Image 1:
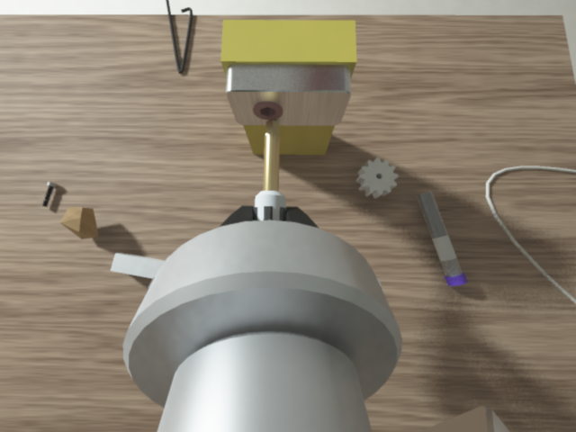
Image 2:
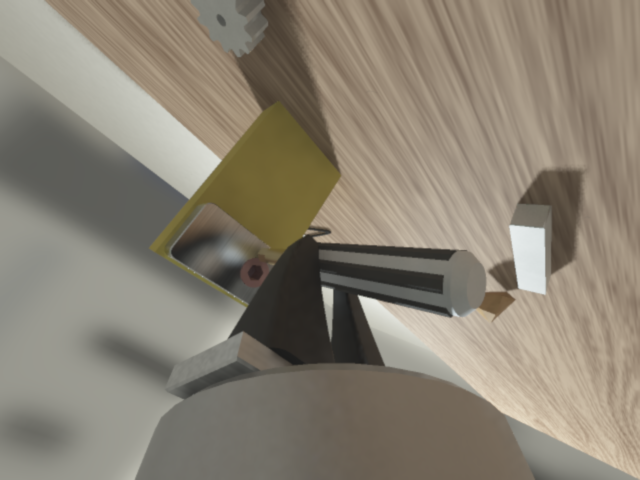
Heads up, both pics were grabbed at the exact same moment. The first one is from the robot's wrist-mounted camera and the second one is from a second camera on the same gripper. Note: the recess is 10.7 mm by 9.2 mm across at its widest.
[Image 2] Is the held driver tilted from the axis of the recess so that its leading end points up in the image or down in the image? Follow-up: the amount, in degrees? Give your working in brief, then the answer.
Leading end at [264, 254]
50 mm back along its center line: [314, 262]
If it were straight, that would be at [311, 265]
The difference has a component of 4.3 px up in the image
At about 2.09 px/mm, that's 4.3 / 2.09 = 2.1 mm
Its tail end leans asin(2.1 / 50) = 2° that way, so its leading end points down in the image
Answer: down, 2 degrees
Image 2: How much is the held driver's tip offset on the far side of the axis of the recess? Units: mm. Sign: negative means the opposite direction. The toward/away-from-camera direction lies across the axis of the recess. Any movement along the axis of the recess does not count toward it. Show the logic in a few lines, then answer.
Image 2: leading end at [264, 254], recess at [255, 272]
Image 1: leading end at [272, 122], recess at [268, 112]
Let g be the gap along the axis, d the offset away from image 2's camera, and s the offset downward in image 2
s ≈ -11.8 mm
In image 2 it looks 0.8 mm out along the axis: 0.45 g + 0.89 d + 0.07 s = 0.8
In image 1 it looks 6.3 mm out along the axis: 0.86 g + 0.21 d - 0.47 s = 6.3
Solving: g = 0.5 mm, d = 1.6 mm
Answer: 1.6
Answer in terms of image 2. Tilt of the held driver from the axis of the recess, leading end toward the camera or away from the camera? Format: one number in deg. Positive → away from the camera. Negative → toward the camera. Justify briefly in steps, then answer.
Leading end at [264, 254]
50 mm back along its center line: [314, 262]
If it were straight, that would be at [311, 265]
The difference has a component of 2.0 px away from the camera
At about 1.67 px/mm, that's 2.0 / 1.67 = 1.2 mm
Its tail end leans asin(1.2 / 50) = 1° that way, so its leading end points toward the camera
Answer: -1
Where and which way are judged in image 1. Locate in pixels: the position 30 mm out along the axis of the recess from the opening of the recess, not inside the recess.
[266, 159]
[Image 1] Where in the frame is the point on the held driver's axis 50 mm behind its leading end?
[270, 198]
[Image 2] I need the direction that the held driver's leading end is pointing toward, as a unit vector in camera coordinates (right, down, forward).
[-0.63, -0.03, 0.77]
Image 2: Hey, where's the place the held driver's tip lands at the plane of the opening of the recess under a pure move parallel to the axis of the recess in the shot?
[263, 254]
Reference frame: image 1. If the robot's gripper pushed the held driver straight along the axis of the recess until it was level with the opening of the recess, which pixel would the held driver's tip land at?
[272, 122]
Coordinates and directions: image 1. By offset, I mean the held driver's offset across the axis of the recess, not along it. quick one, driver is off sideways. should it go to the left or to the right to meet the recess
to the left
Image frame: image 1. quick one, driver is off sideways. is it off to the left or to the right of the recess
to the right
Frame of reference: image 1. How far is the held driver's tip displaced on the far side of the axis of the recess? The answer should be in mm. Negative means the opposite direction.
11.5
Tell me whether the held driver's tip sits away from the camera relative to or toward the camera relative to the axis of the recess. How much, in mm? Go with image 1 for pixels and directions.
away, 11.5 mm
